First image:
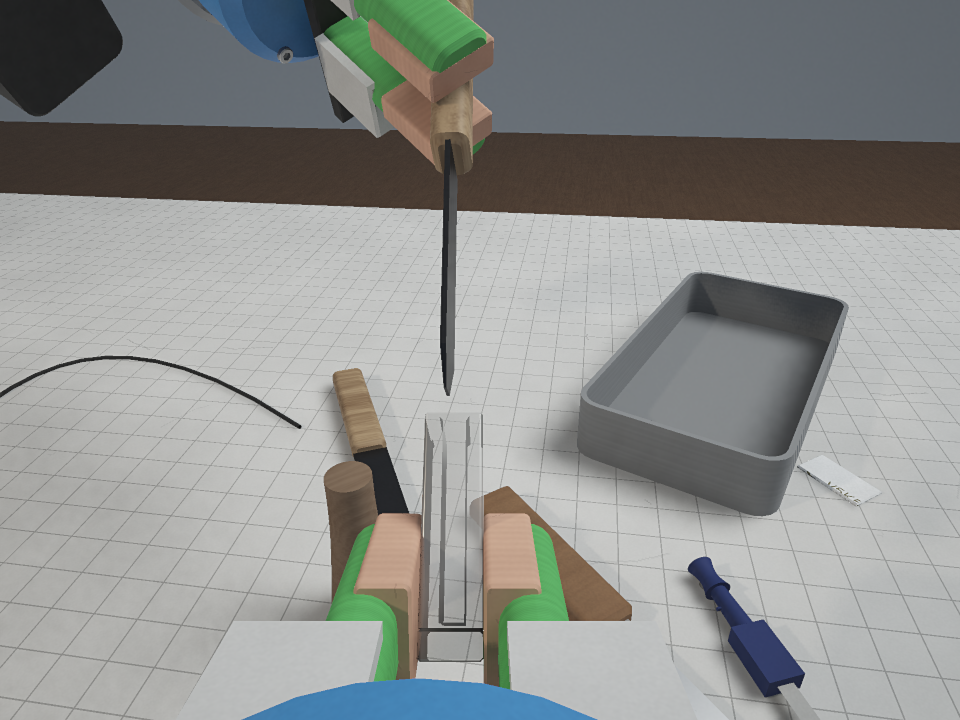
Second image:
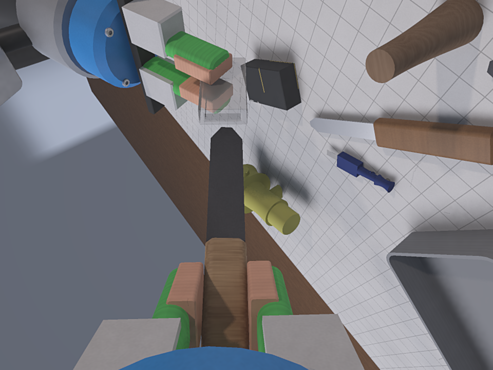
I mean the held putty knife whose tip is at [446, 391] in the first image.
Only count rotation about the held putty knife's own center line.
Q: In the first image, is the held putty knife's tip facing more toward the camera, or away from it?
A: Toward

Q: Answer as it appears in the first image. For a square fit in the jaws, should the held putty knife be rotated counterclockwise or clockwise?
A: Clockwise

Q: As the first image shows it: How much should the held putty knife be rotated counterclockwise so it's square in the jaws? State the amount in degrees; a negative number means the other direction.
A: -5

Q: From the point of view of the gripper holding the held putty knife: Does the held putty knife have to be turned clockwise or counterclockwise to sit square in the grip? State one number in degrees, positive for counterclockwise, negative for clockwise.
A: 5
